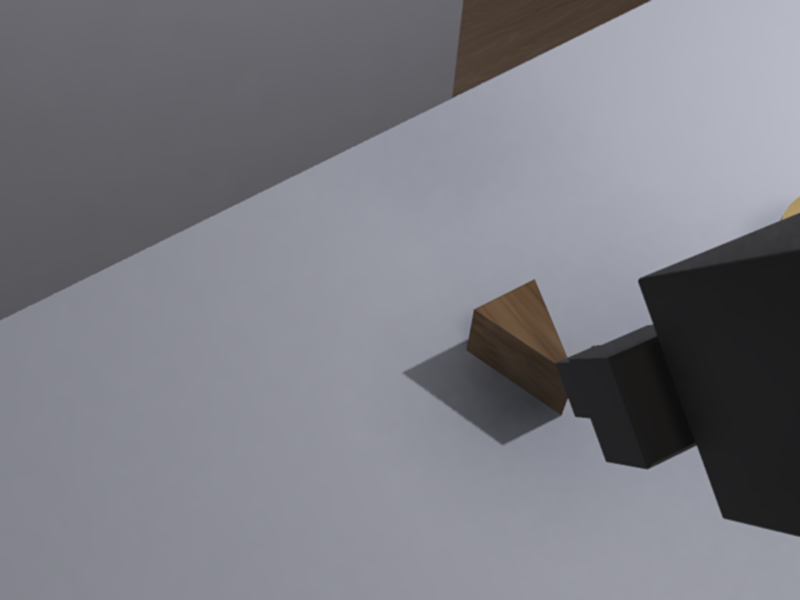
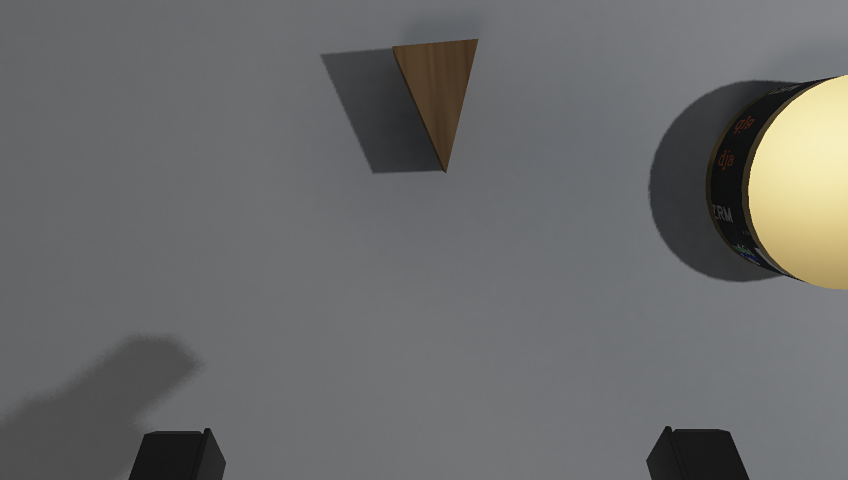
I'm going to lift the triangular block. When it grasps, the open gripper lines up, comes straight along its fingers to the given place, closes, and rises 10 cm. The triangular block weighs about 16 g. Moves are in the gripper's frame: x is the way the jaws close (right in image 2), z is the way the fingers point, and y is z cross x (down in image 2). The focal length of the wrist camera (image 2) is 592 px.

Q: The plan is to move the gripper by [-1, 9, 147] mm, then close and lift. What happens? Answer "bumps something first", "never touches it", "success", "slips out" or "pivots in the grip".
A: success

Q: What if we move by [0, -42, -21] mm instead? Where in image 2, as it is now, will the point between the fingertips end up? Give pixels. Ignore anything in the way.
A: [451, 442]

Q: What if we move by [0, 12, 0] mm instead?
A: [436, 469]

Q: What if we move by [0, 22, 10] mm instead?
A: [434, 452]

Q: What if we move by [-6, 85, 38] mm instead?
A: [412, 459]

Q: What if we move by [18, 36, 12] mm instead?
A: [499, 468]

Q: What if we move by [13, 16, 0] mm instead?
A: [491, 478]
